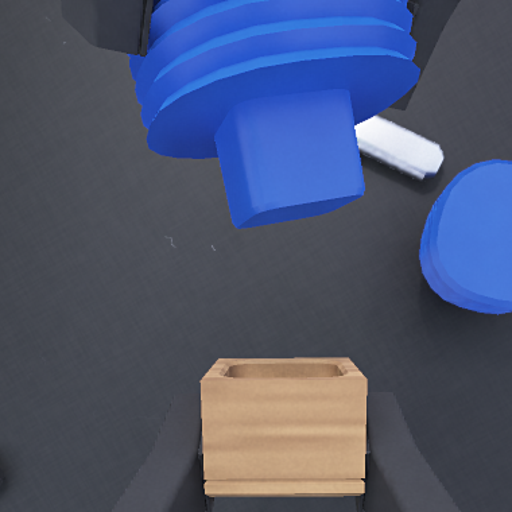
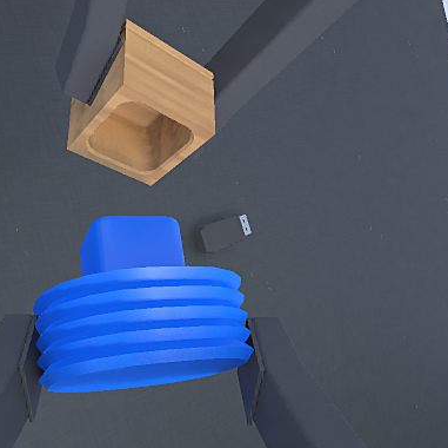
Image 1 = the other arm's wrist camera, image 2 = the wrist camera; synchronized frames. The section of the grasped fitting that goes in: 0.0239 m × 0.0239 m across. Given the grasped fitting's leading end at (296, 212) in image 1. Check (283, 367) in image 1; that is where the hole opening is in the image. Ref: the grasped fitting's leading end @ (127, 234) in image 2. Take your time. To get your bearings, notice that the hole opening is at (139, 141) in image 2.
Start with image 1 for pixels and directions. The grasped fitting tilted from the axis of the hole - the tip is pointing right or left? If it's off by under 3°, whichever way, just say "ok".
right
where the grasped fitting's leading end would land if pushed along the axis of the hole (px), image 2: (130, 138)
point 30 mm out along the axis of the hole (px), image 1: (282, 224)

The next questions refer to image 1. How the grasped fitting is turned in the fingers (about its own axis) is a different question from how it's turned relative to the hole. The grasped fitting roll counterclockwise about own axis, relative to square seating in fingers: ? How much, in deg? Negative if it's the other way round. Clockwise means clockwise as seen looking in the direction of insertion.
-17
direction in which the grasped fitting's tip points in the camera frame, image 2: [-0.13, -0.96, 0.24]

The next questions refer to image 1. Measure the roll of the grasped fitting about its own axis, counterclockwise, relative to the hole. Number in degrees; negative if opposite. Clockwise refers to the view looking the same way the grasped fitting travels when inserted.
18

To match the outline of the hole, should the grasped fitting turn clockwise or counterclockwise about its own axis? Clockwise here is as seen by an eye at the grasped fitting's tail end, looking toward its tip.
clockwise
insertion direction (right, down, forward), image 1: [0.01, 0.98, 0.21]
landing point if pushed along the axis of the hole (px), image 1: (297, 367)
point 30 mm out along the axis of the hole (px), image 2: (136, 230)
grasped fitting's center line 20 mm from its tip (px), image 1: (277, 110)
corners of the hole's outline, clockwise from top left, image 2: (127, 97), (198, 135), (148, 177), (82, 147)

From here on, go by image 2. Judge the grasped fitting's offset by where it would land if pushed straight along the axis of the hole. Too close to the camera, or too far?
Too close.

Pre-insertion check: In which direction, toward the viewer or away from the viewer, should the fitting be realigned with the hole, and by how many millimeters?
Away from the viewer, 1.6 mm

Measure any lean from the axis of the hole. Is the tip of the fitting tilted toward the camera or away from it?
toward
